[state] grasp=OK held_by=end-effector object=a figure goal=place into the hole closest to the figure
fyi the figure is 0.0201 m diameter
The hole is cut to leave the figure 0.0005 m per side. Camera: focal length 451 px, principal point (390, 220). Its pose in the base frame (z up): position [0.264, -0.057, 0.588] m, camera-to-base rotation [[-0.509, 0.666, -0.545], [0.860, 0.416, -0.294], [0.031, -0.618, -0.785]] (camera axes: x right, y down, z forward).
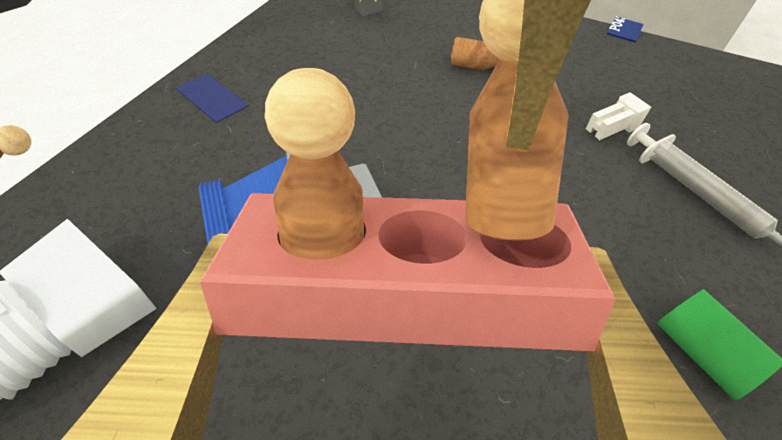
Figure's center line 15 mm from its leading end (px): (513, 160)
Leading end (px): (508, 222)
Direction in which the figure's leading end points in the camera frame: [0.03, 0.91, 0.40]
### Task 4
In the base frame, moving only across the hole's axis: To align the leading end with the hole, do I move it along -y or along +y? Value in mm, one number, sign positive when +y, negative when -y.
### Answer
4.1
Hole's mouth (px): (524, 238)
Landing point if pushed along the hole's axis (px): (506, 235)
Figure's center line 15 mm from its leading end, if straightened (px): (519, 165)
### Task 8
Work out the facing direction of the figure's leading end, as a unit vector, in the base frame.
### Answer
[0.38, 0.29, -0.88]
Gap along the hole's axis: 3.8 mm
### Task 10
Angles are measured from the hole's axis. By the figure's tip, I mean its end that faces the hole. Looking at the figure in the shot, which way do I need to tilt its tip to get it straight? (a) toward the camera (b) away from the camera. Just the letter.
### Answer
b
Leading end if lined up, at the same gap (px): (527, 225)
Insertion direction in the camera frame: [-0.01, 0.82, 0.57]
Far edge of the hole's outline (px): (528, 215)
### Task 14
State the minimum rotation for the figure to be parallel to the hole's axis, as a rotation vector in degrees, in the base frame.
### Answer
[-7, 9, 0]
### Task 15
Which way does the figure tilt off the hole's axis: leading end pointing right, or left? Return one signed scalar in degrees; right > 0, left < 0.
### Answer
6
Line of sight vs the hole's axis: 55 degrees
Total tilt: 11 degrees
